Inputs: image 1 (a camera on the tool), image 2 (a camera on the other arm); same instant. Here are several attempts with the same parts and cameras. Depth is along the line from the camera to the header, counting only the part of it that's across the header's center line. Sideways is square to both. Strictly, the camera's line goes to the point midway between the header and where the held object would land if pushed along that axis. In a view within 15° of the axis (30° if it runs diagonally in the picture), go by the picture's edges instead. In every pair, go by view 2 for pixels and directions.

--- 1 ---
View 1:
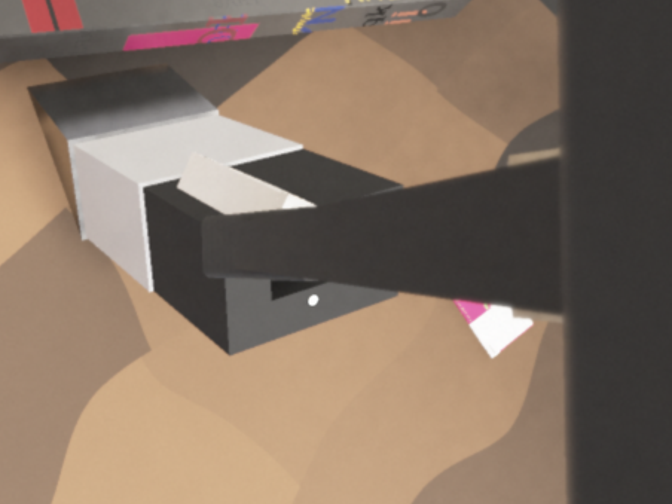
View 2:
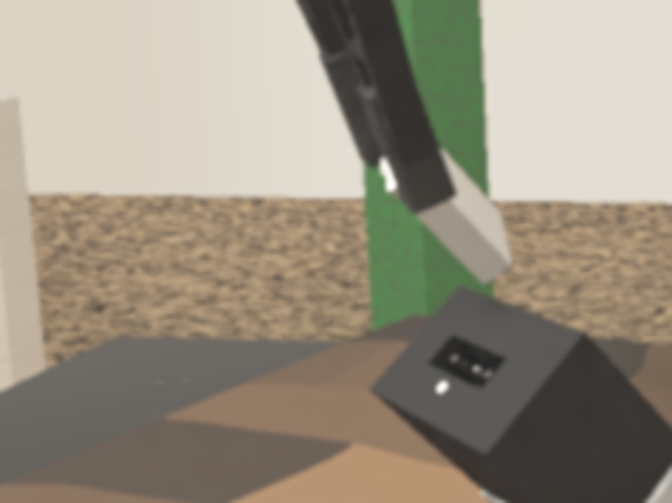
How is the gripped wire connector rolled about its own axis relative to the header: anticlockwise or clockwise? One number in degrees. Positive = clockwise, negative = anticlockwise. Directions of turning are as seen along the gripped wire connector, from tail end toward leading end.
31
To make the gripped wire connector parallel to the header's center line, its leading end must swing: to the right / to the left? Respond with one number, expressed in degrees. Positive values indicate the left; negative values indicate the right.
1
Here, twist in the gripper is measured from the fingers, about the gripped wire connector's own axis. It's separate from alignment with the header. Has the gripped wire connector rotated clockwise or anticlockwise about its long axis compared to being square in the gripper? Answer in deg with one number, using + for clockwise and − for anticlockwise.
18
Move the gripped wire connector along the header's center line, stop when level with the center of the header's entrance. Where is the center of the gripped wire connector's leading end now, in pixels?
(494, 249)

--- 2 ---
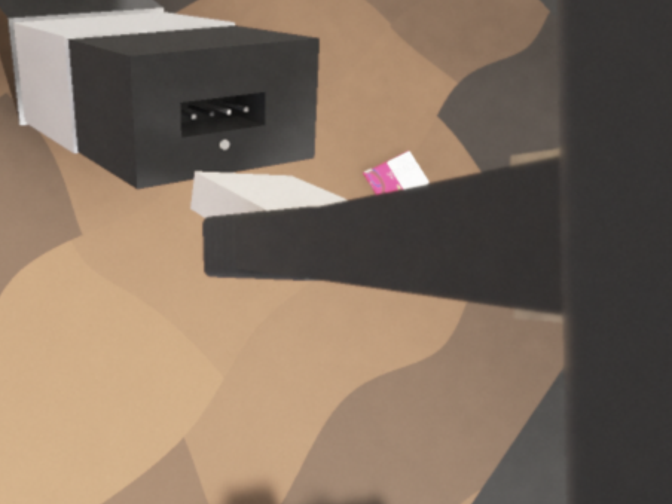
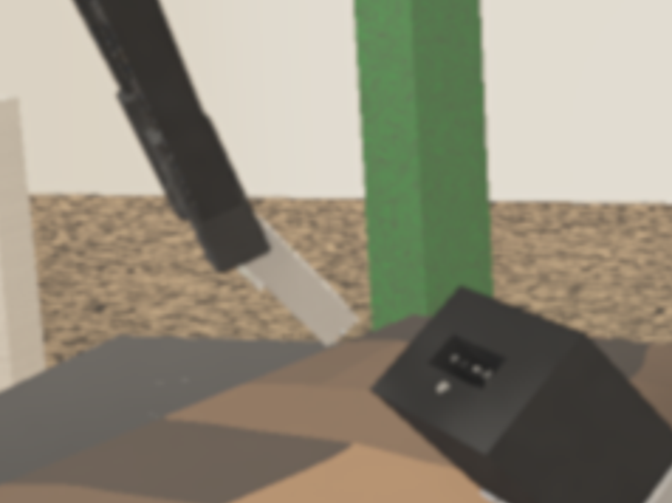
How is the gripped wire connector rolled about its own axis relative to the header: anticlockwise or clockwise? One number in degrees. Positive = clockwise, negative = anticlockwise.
10
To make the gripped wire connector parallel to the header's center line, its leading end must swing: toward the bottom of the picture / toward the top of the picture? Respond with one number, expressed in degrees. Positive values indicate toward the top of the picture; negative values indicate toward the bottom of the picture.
2
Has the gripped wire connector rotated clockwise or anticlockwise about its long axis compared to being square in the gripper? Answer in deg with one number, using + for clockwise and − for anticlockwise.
0
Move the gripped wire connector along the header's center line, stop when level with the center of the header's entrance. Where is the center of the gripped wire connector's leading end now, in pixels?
(408, 389)

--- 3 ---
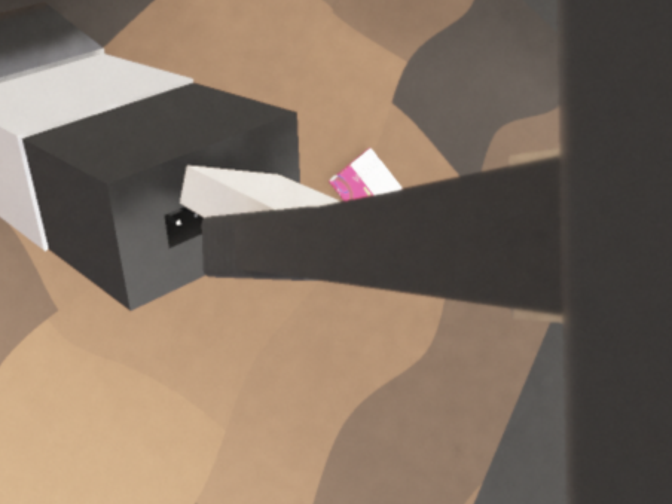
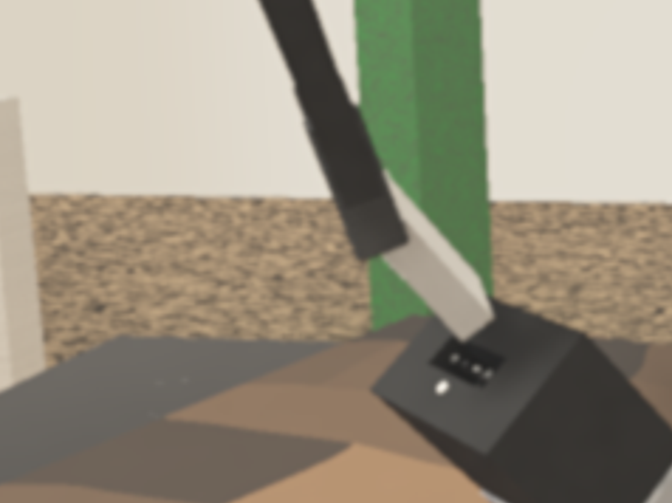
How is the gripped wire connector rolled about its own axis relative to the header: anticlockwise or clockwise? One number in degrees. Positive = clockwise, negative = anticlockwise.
22
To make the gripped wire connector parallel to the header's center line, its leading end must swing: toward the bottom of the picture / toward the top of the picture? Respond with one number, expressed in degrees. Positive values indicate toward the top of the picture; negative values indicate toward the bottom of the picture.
2
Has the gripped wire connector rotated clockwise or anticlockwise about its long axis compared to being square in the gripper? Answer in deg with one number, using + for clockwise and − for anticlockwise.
4
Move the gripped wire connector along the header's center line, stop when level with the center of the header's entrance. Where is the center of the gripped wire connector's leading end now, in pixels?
(493, 331)

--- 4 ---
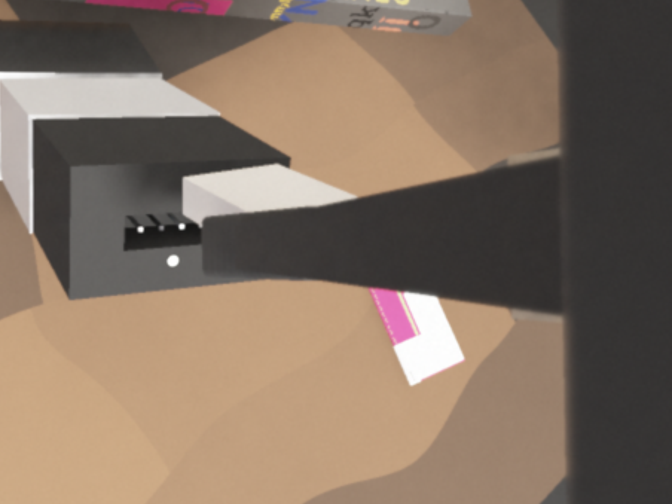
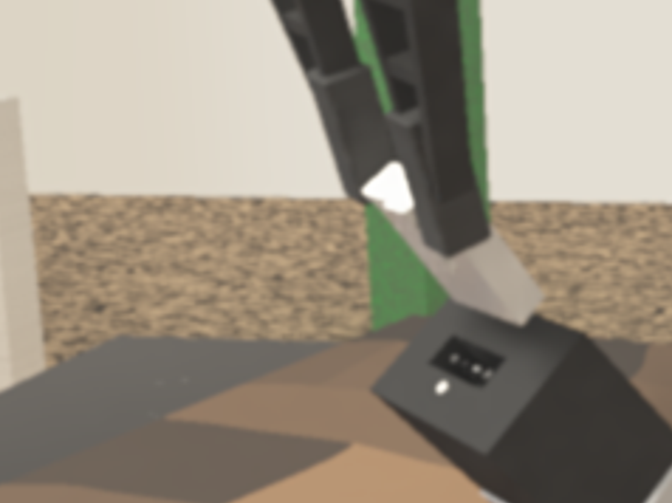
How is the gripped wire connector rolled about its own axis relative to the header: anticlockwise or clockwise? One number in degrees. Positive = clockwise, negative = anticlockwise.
-3
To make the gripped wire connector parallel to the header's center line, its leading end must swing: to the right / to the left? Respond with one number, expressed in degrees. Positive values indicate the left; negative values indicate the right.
-4
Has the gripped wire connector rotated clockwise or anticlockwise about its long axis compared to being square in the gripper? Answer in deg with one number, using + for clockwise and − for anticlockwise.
-8
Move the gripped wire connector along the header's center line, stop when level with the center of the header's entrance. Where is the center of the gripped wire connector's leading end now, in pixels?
(524, 325)

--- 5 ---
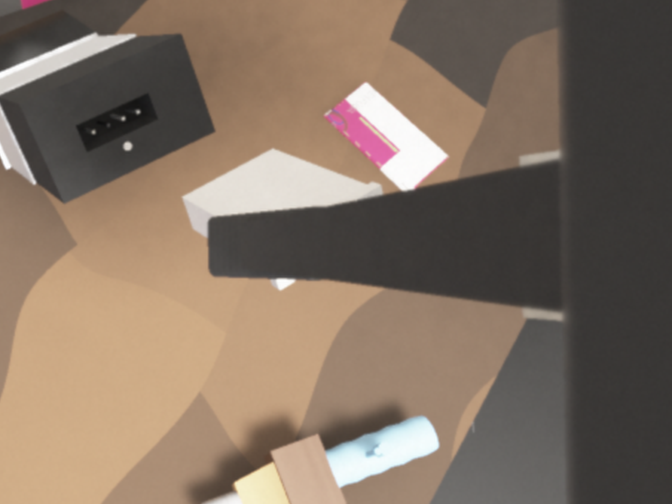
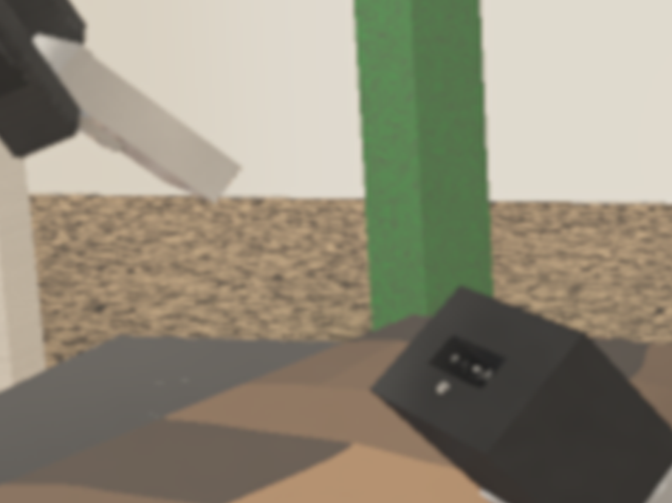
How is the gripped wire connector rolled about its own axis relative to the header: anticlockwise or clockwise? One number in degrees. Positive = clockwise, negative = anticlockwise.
-1
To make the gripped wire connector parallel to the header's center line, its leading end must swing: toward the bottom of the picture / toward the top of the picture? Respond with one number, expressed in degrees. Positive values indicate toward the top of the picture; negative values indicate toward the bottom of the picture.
-7
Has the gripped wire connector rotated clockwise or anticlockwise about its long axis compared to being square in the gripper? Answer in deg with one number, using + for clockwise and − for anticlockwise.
-28
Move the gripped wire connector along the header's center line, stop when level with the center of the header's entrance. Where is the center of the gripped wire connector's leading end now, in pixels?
(438, 395)
